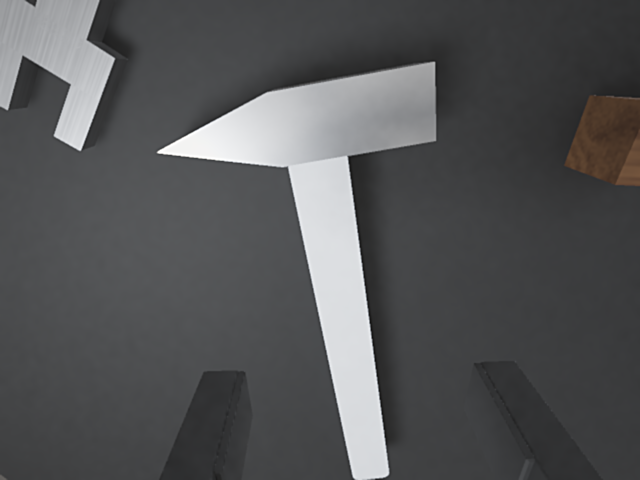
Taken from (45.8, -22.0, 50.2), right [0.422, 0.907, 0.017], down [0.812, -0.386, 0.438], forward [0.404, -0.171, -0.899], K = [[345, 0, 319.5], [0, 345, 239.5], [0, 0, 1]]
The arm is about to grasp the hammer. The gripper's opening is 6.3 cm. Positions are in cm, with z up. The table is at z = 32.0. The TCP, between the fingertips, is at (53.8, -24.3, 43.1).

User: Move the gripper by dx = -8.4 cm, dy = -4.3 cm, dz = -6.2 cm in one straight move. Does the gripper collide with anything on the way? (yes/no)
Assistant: no

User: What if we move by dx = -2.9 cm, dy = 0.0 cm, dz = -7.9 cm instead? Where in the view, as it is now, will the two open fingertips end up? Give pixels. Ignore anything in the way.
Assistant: (246, 210) and (383, 205)

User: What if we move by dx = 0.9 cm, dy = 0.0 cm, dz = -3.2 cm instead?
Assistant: (275, 339) and (440, 333)

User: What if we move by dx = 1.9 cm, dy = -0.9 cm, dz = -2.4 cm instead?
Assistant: (264, 380) and (431, 375)

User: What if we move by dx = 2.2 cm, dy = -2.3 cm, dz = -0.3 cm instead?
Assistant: (222, 447) and (410, 441)

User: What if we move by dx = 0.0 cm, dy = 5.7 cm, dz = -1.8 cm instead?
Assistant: (420, 287) and (625, 281)
